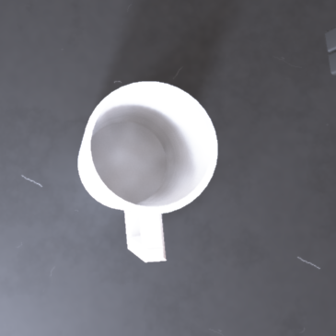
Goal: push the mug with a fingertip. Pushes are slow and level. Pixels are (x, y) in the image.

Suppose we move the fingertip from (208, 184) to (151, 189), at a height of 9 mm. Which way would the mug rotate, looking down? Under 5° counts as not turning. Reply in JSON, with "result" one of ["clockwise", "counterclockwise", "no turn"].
{"result": "clockwise"}
